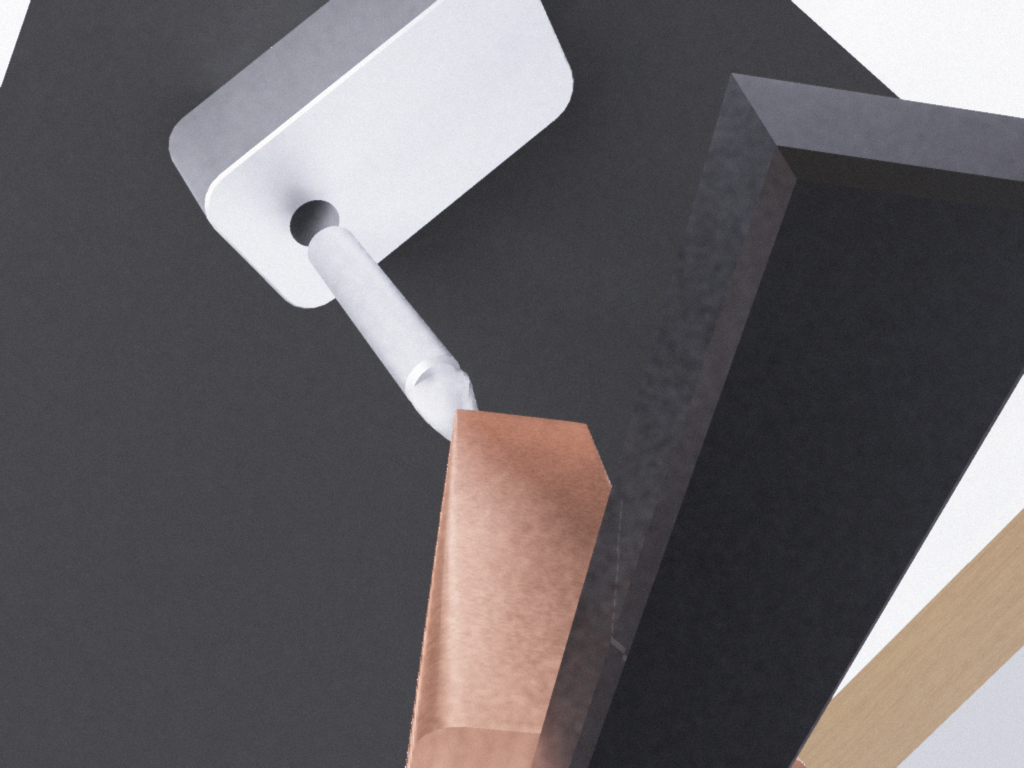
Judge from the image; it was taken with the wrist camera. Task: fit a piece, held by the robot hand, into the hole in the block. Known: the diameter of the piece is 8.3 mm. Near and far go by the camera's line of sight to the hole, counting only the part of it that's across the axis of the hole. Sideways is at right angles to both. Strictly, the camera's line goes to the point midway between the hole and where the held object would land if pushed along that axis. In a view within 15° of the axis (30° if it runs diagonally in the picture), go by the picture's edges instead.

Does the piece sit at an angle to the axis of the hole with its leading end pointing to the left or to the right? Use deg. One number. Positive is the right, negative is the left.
0
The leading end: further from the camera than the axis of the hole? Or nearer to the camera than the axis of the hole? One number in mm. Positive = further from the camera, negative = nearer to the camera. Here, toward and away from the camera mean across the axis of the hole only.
1.1
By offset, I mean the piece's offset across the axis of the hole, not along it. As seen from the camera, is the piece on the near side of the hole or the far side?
far
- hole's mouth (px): x=315, y=223
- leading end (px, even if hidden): x=330, y=246
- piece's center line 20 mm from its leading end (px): x=379, y=310
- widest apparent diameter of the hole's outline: 52 px
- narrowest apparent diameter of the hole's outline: 45 px
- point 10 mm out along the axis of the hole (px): x=337, y=252
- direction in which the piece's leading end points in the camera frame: [-0.49, -0.57, 0.66]
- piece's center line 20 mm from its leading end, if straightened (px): x=379, y=310
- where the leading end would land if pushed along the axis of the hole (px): x=316, y=229
